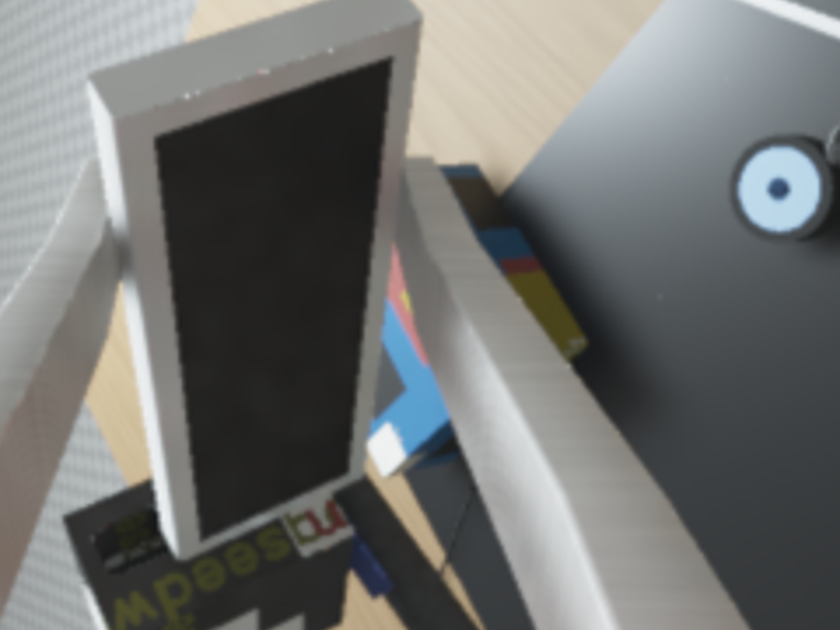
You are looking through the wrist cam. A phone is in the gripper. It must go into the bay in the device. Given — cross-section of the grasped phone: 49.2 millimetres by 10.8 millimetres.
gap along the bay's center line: 0.5 cm
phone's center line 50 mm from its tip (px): [264, 381]
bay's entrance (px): [200, 510]
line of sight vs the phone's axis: 28°
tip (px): [265, 499]
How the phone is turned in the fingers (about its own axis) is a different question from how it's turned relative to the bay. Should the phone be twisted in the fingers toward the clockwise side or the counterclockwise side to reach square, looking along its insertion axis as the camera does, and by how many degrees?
the clockwise side, 26 degrees
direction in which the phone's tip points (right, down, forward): [0.00, 0.64, 0.77]
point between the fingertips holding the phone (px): [260, 202]
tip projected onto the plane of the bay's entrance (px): [265, 509]
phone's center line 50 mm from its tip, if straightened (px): [264, 381]
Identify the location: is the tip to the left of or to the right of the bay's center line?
right
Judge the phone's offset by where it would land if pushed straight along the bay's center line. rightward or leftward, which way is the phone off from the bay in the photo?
rightward
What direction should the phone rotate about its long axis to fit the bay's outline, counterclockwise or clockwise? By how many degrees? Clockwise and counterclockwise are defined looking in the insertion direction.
0°
